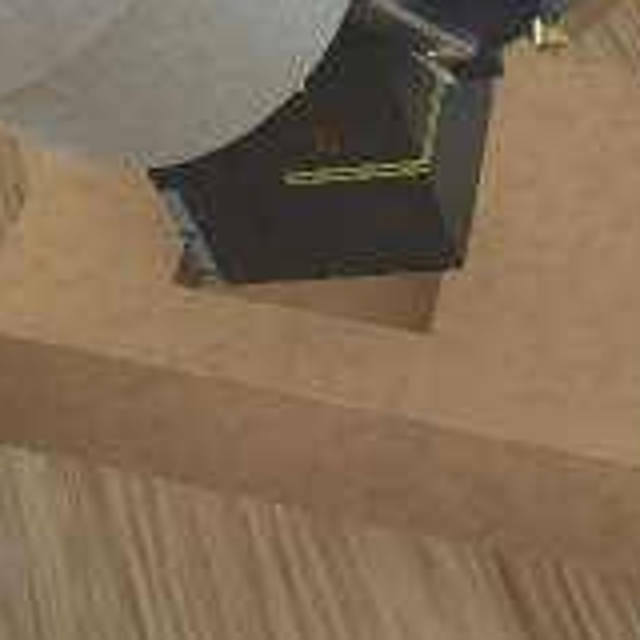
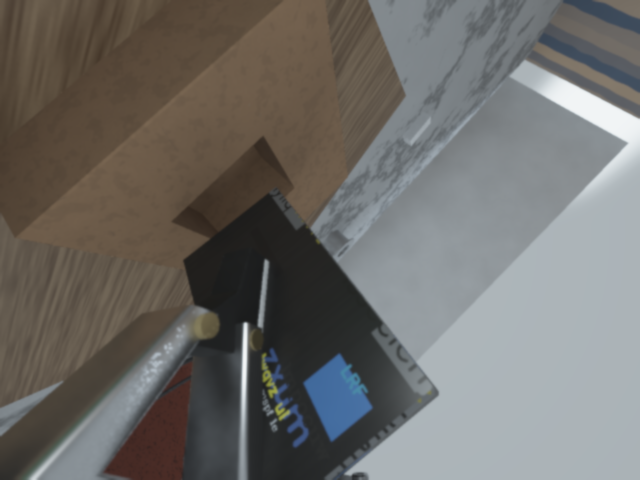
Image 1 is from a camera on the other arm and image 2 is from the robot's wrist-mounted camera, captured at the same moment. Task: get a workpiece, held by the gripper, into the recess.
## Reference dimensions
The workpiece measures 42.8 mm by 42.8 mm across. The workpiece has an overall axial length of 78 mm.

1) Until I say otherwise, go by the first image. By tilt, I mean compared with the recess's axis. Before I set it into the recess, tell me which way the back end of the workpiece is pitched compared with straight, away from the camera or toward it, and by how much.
Toward the camera by 6°

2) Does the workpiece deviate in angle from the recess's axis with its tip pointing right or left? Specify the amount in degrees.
Right, 22 degrees

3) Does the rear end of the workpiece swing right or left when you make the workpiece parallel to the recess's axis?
Right

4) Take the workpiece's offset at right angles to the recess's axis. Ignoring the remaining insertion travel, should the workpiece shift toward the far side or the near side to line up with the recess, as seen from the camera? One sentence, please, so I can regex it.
It should shift toward the far side.

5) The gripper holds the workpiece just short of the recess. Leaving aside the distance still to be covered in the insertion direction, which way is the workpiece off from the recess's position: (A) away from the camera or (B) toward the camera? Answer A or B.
B

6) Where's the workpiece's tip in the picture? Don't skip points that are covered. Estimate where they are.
[355, 182]

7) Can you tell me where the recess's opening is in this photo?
[323, 223]

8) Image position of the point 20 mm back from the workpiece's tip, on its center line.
[318, 97]

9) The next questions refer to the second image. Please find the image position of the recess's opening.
[245, 201]

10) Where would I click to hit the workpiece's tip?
[262, 248]

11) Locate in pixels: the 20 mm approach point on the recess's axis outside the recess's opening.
[275, 231]

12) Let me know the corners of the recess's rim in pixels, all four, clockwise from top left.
[170, 221], [263, 135], [294, 187], [232, 248]

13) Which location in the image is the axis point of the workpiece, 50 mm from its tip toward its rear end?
[318, 350]

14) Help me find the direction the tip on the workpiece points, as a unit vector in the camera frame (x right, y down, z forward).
[-0.51, -0.61, 0.61]

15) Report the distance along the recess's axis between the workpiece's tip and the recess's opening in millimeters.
19 mm

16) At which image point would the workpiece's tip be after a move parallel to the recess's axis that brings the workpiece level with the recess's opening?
[235, 220]

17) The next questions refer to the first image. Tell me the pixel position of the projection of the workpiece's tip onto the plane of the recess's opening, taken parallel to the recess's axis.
[344, 264]

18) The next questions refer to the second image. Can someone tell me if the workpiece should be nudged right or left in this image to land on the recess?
It should be nudged right.

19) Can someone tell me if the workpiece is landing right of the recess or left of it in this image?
It's landing left of it.
